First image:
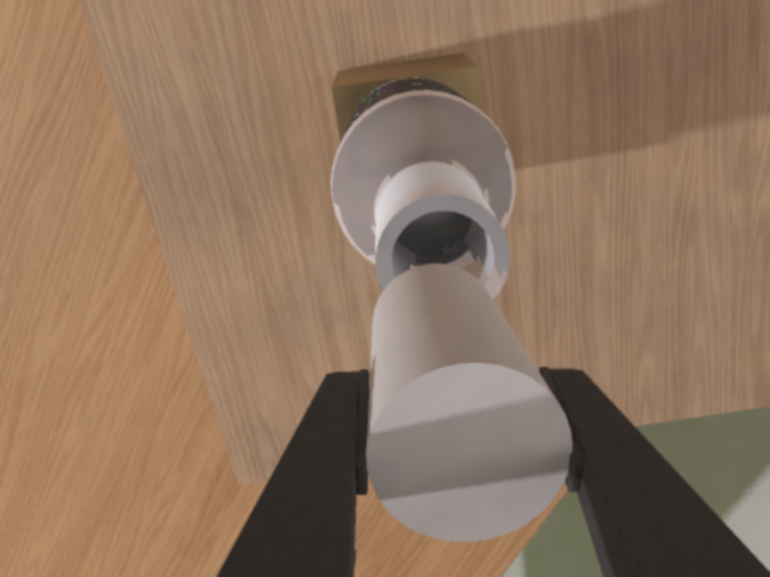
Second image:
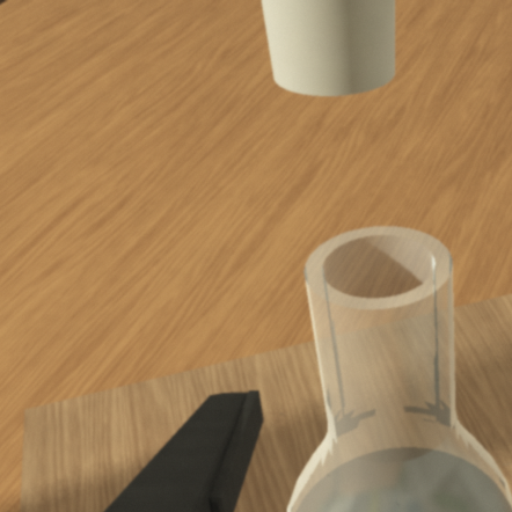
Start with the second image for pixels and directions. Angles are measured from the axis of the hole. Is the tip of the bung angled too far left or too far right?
Too far left

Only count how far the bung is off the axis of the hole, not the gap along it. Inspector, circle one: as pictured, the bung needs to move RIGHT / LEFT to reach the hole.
Right

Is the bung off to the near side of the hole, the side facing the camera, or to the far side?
far

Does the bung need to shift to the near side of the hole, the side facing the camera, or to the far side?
near
